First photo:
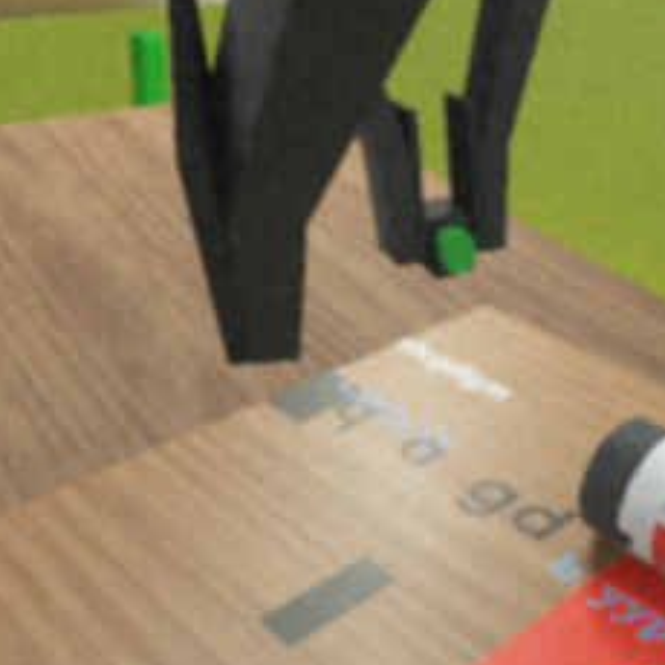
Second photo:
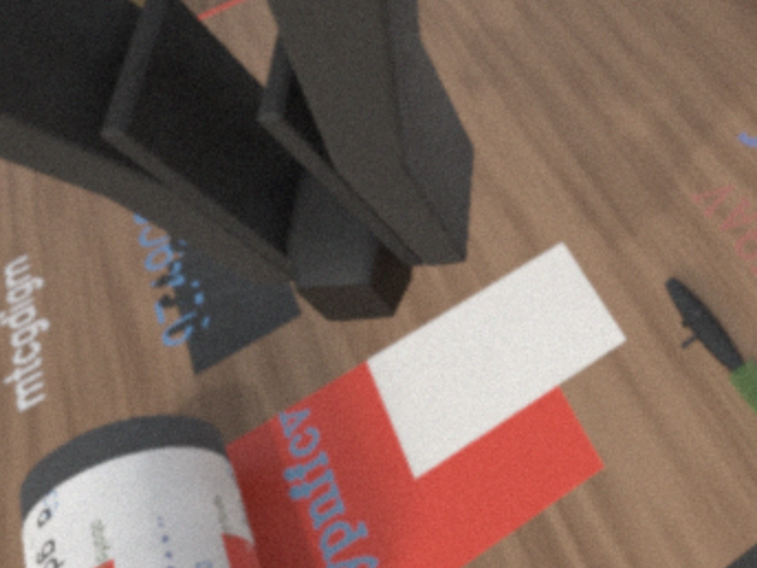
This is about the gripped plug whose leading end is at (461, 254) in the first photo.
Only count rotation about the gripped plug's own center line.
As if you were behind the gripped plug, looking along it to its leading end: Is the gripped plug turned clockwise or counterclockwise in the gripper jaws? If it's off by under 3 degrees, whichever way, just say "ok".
Clockwise
